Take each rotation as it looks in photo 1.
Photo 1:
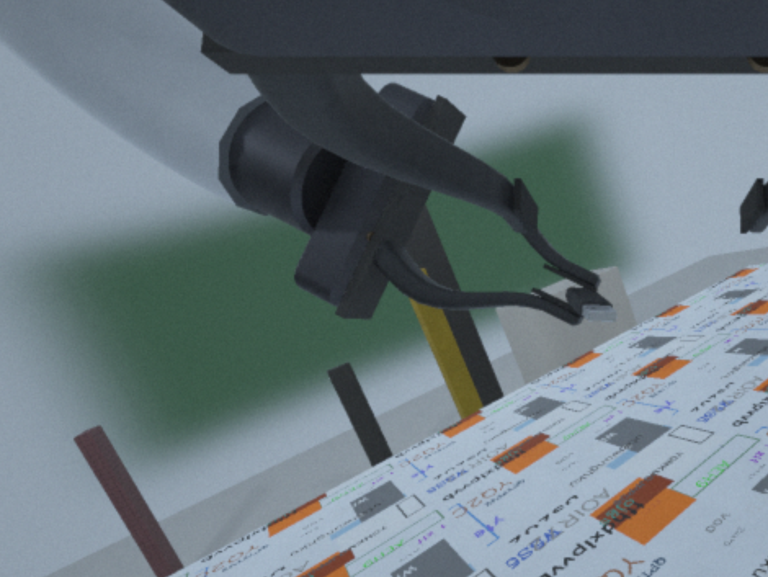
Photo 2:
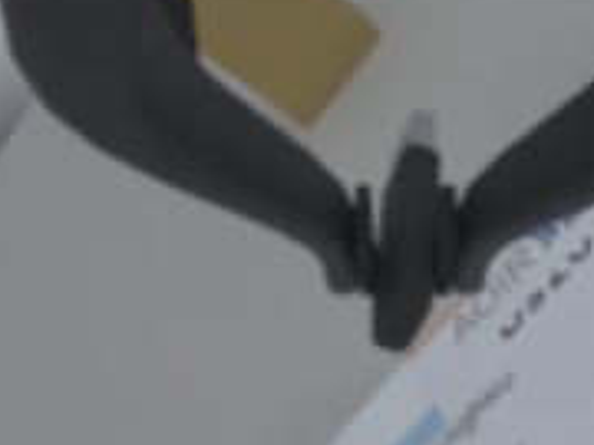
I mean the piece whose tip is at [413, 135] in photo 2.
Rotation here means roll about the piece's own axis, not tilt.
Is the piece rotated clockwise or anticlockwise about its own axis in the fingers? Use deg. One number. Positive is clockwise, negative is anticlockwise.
-21
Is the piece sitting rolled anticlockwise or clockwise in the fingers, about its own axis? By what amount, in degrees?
21° anticlockwise
